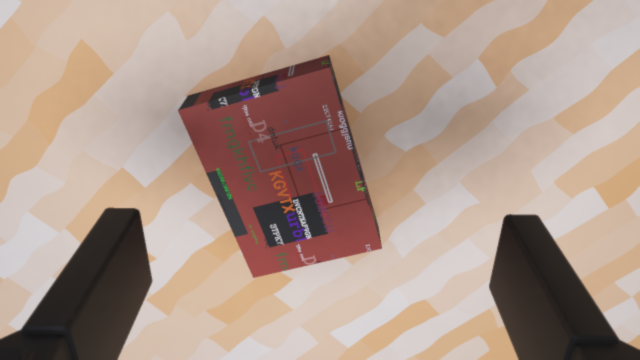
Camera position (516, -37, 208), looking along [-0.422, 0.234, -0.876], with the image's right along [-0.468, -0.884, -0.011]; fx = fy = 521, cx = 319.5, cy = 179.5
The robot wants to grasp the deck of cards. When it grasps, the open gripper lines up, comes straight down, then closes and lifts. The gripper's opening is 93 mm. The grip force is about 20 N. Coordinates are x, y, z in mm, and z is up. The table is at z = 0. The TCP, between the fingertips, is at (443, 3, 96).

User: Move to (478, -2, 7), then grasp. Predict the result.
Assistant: A finger catches its edge, and pushes it aside.
